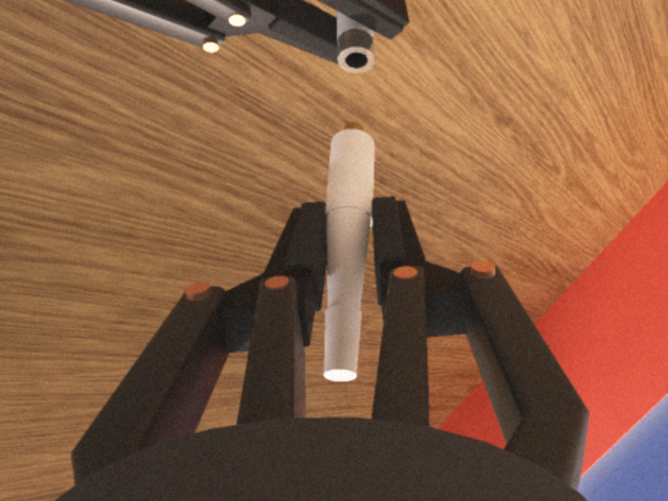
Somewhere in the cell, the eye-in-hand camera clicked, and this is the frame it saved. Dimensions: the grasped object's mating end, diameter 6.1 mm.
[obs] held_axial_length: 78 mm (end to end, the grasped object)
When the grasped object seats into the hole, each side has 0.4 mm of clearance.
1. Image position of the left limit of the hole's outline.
[345, 60]
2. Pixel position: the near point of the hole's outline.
[356, 52]
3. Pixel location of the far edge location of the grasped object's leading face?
[353, 136]
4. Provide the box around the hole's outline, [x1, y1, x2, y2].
[345, 52, 367, 67]
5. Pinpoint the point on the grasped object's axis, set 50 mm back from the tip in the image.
[346, 268]
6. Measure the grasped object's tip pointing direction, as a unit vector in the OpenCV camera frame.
[0.00, -0.83, 0.55]
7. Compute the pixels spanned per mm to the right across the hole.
3.1
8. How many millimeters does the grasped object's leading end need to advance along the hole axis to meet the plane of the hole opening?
26.8 mm
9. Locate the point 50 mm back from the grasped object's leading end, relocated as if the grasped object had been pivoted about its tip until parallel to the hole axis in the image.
[359, 284]
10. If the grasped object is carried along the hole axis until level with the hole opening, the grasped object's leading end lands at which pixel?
[351, 59]
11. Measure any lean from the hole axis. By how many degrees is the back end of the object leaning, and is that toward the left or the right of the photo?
4°, toward the left.
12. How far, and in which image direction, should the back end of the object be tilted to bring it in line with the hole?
4° to the right
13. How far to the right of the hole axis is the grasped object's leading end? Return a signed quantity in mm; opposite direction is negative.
-1.7
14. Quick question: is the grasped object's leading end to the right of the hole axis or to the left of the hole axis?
Left
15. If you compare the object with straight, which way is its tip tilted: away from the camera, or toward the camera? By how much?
Away from the camera, 12 degrees
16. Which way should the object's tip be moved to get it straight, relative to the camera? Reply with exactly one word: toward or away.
toward
